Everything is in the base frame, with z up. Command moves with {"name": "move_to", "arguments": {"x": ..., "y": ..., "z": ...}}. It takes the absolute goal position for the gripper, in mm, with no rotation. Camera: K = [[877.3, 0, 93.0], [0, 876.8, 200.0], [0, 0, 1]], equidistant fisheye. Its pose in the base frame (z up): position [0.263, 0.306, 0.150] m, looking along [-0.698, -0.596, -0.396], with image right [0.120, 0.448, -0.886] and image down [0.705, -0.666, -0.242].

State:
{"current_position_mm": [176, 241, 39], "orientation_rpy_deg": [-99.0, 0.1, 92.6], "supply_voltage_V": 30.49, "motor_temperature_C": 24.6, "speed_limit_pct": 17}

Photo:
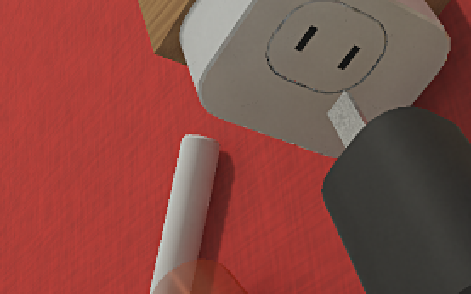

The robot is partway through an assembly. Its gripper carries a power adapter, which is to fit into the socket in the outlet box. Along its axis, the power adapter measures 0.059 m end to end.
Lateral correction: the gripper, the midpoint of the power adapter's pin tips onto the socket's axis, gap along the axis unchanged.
{"name": "move_to", "arguments": {"x": 176, "y": 241, "z": 39}}
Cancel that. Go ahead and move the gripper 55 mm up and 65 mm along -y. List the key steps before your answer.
Now at [176, 241, 39]
Move by [0, -65, 55]
x: 176 + 0 = 176
y: 241 - 65 = 176
z: 39 + 55 = 94
Answer: {"name": "move_to", "arguments": {"x": 176, "y": 176, "z": 94}}
